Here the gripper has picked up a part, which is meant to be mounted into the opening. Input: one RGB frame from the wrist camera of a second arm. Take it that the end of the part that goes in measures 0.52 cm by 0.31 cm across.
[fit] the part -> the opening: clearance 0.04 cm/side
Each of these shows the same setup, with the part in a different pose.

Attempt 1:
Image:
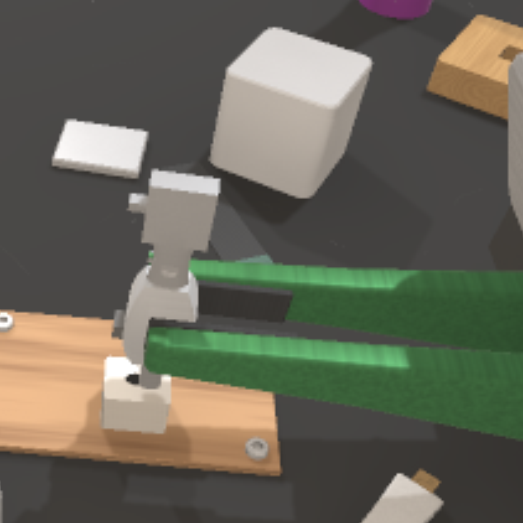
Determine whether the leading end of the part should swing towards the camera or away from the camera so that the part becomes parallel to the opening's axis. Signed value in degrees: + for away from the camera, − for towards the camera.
-2
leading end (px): (149, 384)

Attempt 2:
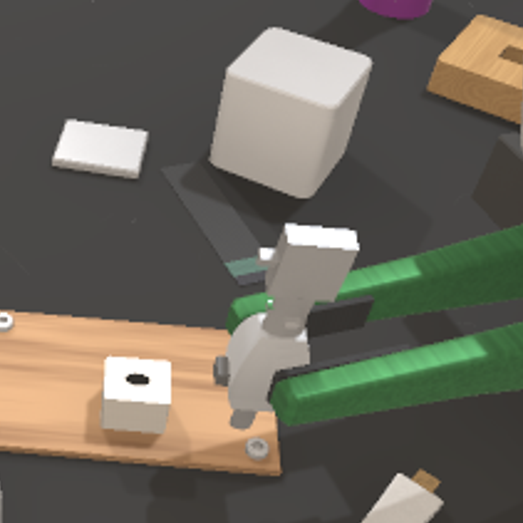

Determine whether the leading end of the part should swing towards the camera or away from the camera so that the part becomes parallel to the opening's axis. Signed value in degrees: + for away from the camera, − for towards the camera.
-4
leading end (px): (239, 424)

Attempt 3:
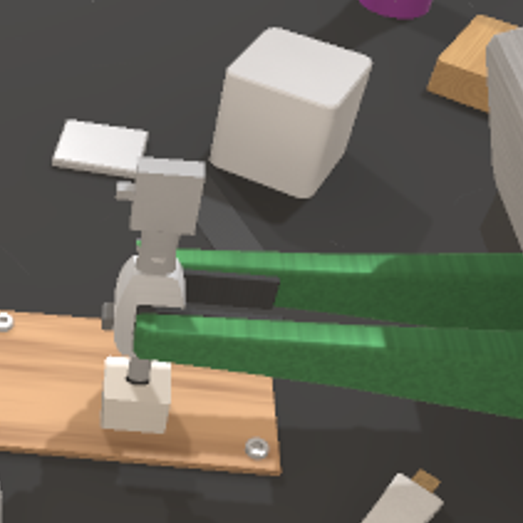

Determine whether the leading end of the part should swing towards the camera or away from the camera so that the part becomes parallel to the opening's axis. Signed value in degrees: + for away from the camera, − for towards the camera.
0
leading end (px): (138, 376)

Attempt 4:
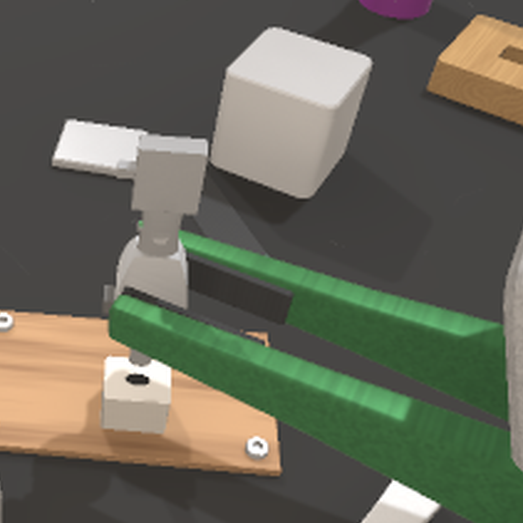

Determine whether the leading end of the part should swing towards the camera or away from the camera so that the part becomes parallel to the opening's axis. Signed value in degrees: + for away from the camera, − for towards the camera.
0
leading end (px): (139, 361)

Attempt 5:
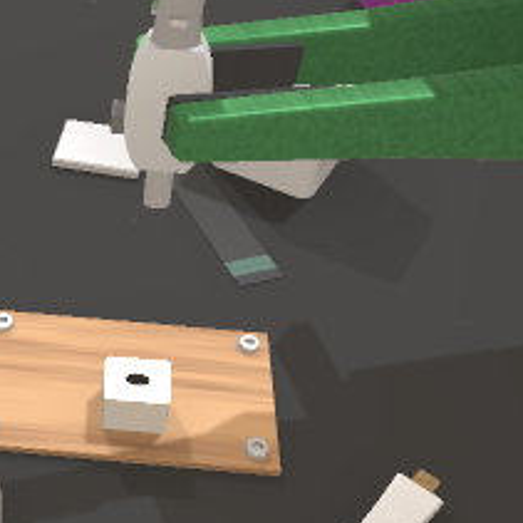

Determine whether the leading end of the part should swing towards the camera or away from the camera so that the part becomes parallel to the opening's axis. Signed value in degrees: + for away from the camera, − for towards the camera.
-1
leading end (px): (156, 203)

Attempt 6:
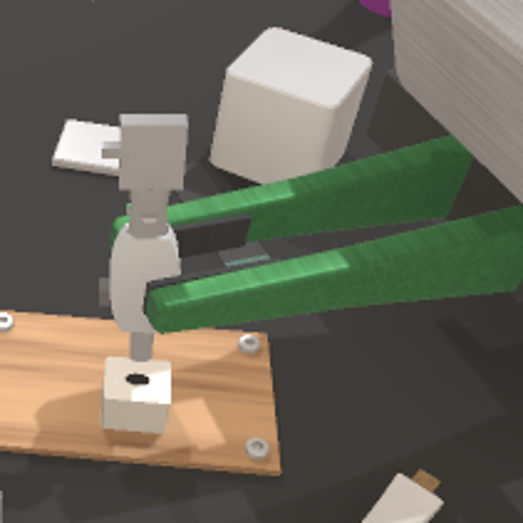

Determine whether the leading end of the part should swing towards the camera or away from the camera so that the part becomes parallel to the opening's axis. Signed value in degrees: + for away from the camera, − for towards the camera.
7
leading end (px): (140, 358)
